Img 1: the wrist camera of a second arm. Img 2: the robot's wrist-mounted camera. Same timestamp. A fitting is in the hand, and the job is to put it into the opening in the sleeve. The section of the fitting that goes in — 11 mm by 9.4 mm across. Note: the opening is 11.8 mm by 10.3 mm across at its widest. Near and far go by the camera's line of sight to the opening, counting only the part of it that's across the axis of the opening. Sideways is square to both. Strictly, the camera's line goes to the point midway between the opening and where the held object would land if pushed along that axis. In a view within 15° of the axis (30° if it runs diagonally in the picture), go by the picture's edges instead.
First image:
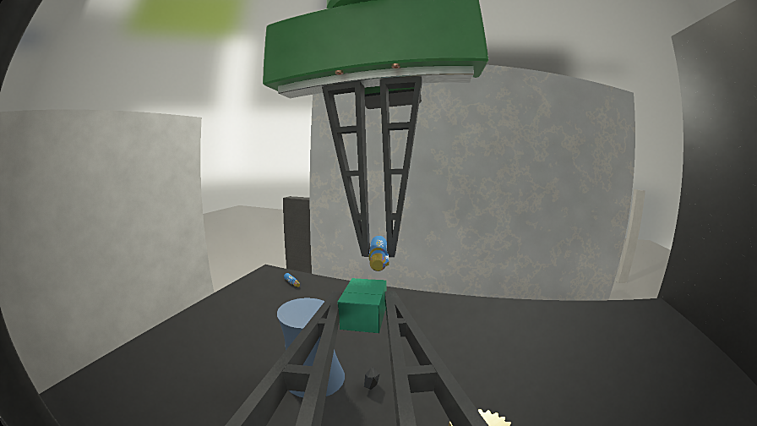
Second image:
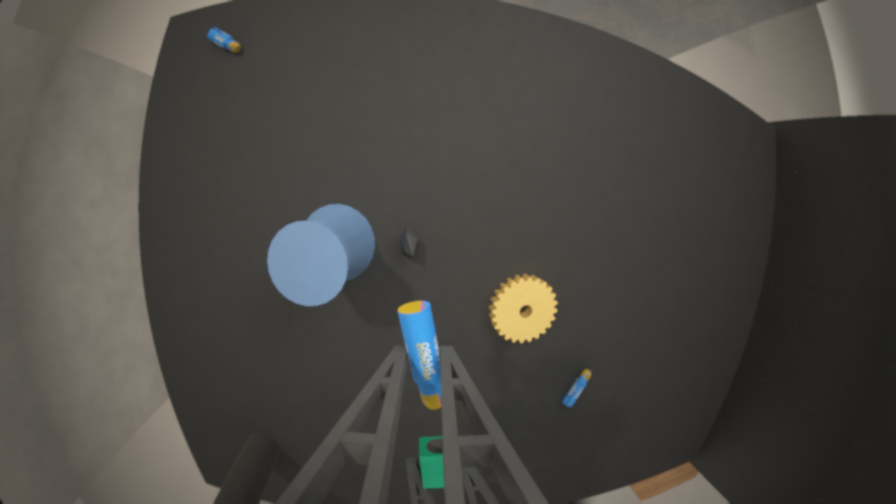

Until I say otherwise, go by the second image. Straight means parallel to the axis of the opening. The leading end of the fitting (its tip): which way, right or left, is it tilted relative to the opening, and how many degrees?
Right, 8°
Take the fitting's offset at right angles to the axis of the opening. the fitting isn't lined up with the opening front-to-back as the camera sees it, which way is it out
forward, toward the camera
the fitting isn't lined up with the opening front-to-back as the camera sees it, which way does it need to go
back, away from the camera
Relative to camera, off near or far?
Near
